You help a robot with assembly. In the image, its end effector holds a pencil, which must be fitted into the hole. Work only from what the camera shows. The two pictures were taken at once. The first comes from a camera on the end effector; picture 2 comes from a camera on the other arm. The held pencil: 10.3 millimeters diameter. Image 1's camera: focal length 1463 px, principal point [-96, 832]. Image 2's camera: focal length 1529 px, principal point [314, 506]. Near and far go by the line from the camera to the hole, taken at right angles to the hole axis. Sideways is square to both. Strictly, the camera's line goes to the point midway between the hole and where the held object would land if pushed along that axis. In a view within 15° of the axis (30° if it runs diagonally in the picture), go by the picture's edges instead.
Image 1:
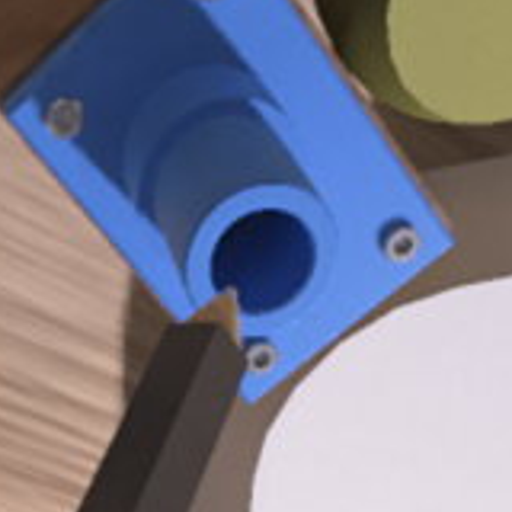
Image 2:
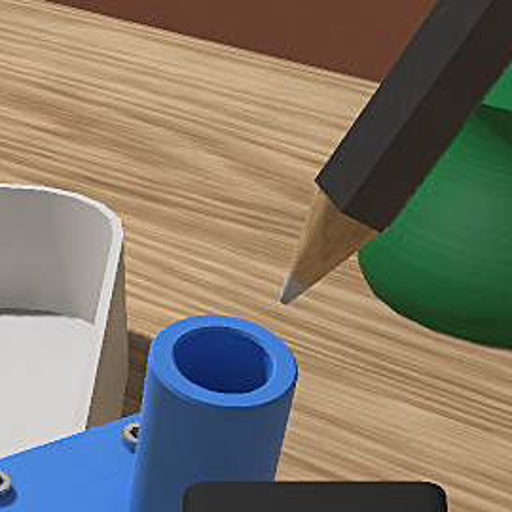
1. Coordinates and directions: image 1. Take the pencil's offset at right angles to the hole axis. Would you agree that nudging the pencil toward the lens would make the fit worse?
Yes
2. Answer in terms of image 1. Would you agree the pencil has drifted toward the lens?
Yes
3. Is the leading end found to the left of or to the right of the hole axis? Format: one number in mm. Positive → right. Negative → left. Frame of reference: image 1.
-4.1
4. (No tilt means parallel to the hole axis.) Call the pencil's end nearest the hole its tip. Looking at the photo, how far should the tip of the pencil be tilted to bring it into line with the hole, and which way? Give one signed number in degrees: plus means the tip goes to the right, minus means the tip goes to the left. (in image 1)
-23.4°
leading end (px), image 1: [231, 291]
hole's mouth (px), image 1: [261, 262]
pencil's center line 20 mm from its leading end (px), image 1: [184, 396]
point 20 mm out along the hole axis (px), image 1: [299, 333]
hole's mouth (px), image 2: [224, 359]
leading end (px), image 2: [283, 301]
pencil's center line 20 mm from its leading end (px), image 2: [386, 157]
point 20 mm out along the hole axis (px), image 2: [251, 212]
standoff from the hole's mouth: 10.0 mm
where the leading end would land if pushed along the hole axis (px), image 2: [268, 371]
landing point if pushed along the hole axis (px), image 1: [215, 257]
